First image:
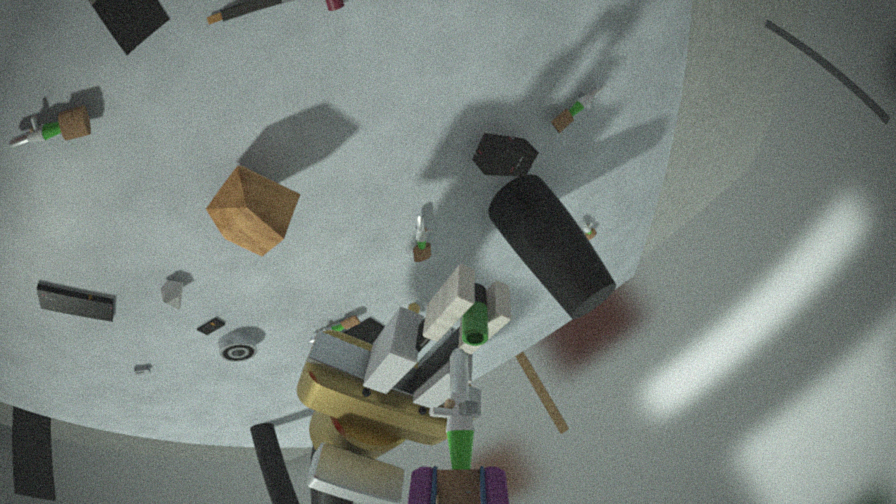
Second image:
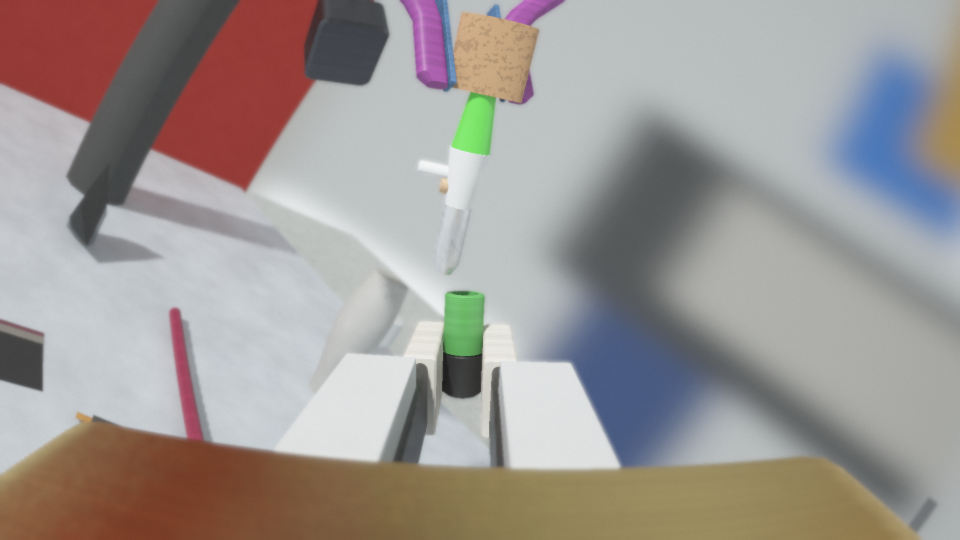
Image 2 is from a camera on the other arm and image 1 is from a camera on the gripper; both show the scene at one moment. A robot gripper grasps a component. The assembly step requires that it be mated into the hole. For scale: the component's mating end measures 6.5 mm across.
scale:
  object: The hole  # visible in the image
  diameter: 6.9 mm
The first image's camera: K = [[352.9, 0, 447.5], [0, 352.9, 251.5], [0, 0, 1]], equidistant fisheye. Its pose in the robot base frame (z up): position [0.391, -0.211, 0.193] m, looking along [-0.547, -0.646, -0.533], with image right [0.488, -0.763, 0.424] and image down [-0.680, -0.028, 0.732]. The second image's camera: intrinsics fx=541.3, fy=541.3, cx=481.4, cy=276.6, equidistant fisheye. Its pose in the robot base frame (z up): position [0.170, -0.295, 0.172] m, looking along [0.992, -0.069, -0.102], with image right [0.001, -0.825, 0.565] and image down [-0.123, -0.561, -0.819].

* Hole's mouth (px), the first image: (475, 338)
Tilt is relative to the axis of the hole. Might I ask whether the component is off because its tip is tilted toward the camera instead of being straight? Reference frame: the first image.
Yes
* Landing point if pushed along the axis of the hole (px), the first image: (458, 338)
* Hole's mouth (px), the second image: (464, 293)
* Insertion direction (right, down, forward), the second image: [-0.04, 0.99, 0.12]
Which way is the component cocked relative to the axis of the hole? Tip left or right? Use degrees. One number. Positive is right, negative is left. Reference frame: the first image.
-3
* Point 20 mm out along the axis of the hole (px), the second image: (467, 212)
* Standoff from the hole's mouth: 5.5 mm
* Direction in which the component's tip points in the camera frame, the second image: [-0.22, 0.92, 0.33]
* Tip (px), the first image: (458, 350)
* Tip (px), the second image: (443, 272)
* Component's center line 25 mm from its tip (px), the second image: (465, 172)
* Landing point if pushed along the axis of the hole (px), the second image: (443, 294)
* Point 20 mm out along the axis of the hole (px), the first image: (475, 383)
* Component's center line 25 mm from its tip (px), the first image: (460, 417)
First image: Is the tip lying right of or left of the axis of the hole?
Left
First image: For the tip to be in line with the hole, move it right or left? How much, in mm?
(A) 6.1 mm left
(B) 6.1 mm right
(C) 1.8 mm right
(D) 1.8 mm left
B
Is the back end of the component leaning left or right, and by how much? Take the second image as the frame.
Right, 10°
